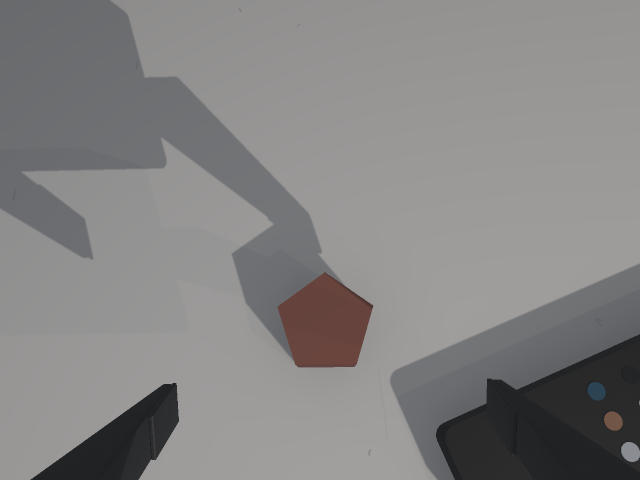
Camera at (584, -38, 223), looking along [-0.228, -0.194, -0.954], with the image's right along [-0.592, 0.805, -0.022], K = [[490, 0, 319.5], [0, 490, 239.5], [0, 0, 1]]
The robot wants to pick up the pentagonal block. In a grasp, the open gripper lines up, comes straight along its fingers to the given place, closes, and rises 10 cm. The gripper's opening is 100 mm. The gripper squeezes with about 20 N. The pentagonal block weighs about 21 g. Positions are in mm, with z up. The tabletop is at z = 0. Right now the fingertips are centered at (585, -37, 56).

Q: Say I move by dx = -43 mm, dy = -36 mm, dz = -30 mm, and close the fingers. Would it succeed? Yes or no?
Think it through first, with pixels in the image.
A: Open fingertips: (202, 261) and (442, 256)
Their height above the table: 26 mm
Way in: clear.
Between the pads: nothing. They close 2 mm short of it.
Answer: No

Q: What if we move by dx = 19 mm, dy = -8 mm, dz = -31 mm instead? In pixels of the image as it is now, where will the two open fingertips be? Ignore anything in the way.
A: (153, 428) and (416, 425)

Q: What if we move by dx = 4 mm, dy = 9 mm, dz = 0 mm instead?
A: (191, 431) and (505, 427)
